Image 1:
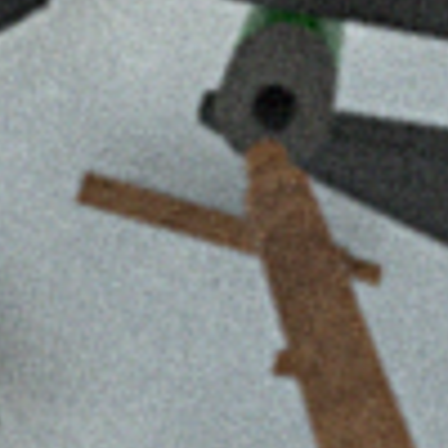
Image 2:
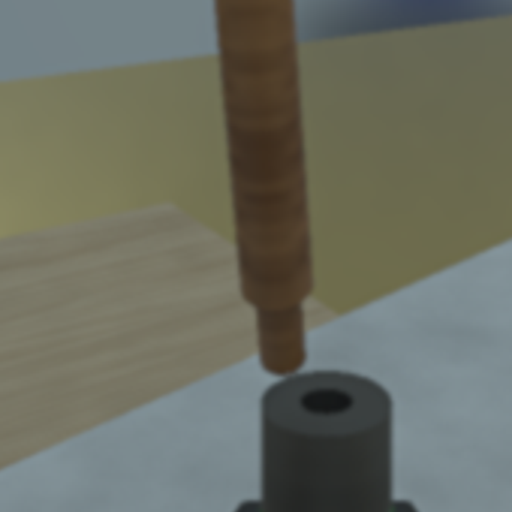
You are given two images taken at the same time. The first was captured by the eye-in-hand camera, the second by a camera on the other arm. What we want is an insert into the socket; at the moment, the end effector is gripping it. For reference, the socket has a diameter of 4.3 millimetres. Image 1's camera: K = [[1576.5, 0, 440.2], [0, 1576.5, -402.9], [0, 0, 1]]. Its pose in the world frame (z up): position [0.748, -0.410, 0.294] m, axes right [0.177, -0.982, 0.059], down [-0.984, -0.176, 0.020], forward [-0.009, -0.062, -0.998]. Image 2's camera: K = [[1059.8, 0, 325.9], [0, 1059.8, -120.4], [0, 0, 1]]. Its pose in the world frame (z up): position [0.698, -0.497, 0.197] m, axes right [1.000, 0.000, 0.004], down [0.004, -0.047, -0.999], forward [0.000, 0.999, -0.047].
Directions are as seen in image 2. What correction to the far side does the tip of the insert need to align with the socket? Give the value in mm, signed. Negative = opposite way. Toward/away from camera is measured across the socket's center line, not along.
0
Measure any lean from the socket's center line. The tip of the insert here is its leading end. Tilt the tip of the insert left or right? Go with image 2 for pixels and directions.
Left
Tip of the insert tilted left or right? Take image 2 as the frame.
Right
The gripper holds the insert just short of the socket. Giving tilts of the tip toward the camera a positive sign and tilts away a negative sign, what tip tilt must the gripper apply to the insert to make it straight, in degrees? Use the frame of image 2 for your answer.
+16°
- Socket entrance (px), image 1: [274, 107]
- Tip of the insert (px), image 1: [265, 159]
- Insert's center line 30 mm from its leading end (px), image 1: [332, 354]
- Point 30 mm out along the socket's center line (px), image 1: [236, 248]
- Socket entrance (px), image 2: [326, 401]
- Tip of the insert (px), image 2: [283, 359]
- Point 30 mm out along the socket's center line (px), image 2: [326, 37]
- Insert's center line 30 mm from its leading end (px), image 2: [255, 22]
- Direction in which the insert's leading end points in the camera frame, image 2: [0.06, 0.96, 0.27]
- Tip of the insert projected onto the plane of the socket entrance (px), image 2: [283, 401]
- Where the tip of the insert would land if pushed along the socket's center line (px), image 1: [268, 145]
